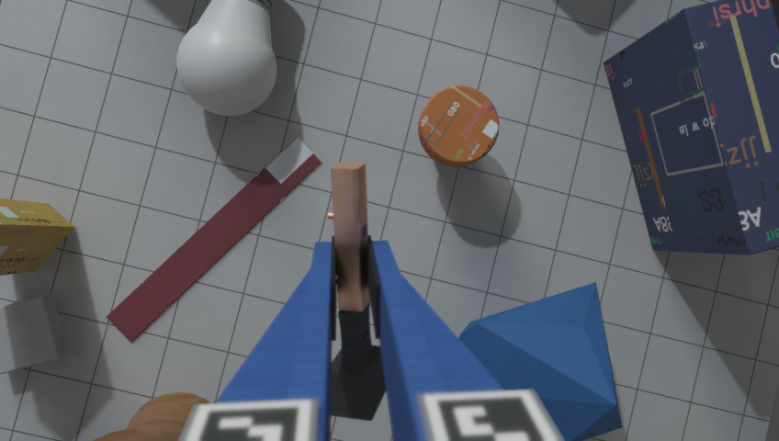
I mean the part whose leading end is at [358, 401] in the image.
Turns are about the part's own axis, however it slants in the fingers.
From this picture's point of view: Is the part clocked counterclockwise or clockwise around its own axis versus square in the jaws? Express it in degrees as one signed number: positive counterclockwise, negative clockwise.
-19.2

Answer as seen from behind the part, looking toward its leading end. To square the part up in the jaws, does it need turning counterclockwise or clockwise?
counterclockwise

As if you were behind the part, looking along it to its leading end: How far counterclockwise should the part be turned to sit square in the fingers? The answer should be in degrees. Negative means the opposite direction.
19.2

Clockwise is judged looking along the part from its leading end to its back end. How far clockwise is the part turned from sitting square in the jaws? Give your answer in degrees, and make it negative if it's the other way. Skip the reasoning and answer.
-19.2
